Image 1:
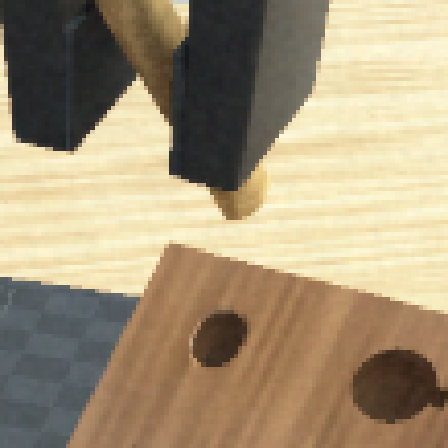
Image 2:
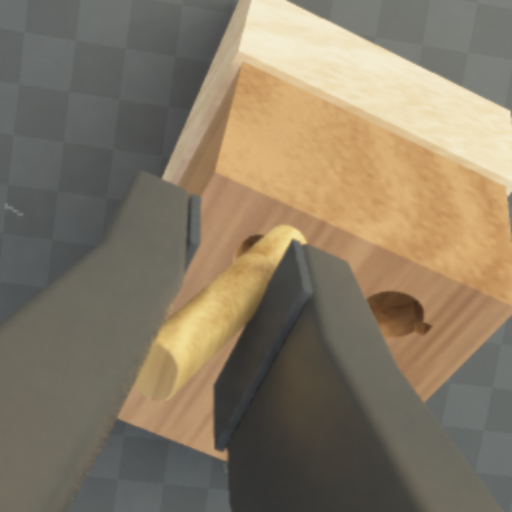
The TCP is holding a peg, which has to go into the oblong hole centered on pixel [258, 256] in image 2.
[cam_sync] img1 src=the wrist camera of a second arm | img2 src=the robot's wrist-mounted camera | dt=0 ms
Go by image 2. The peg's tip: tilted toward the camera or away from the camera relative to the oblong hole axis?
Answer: away
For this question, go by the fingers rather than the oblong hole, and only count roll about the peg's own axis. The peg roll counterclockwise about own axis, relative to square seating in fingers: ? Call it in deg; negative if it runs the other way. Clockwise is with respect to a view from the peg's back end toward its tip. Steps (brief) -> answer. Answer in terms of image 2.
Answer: Across its tip, its midline runs from (266, 241) to (303, 261)
Square in the fingers, that would run from (267, 238) to (302, 264)
So it's rolled about 10° counterclockwise
Final answer: +10
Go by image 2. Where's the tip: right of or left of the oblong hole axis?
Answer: right
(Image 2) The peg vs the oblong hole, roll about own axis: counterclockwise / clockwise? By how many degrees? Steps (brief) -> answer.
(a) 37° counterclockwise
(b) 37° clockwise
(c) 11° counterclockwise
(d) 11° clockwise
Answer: Across its tip, its midline runs from (266, 241) to (303, 261)
Matched to the oblong hole, that would run from (268, 238) to (302, 264)
So it's rolled about 11° counterclockwise
Final answer: c
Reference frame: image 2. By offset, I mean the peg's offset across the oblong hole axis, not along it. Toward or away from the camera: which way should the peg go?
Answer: Away from the camera
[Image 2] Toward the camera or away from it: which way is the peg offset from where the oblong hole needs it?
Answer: Toward
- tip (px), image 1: (247, 197)
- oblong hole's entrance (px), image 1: (218, 337)
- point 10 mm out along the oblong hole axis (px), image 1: (210, 296)
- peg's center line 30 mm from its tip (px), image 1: (141, 16)
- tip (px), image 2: (285, 251)
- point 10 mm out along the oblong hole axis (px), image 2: (250, 298)
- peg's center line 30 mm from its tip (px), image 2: (182, 345)
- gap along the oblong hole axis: 12.6 mm
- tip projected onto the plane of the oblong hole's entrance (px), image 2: (293, 197)
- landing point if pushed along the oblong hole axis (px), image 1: (256, 252)
